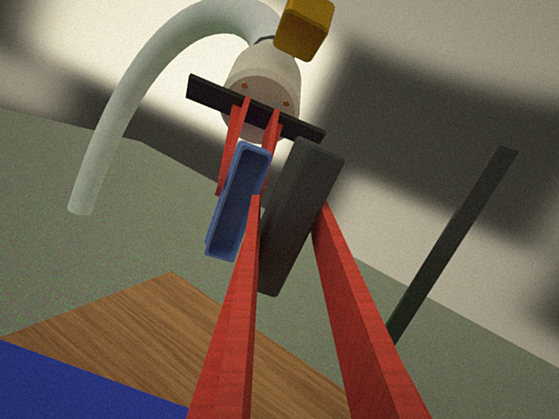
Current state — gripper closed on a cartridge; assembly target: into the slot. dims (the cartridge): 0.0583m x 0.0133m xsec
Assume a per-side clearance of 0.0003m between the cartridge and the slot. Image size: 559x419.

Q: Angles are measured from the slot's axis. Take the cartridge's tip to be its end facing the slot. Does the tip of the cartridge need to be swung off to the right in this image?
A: No.
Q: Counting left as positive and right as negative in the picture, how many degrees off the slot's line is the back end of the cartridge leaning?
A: 7°
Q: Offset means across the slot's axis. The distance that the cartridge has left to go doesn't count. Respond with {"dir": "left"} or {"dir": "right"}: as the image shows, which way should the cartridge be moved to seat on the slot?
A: {"dir": "left"}
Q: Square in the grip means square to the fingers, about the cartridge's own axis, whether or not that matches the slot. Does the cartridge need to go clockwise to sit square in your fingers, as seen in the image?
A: No
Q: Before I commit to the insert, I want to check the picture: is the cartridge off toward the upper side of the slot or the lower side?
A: It's off toward the upper side in the picture.
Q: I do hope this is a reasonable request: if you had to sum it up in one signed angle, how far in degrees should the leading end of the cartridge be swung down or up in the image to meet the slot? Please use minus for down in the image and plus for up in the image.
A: -3°
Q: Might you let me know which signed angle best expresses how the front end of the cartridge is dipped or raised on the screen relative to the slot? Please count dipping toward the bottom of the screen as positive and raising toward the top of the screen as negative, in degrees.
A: -3°
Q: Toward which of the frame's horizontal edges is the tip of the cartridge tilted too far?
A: Toward the top edge
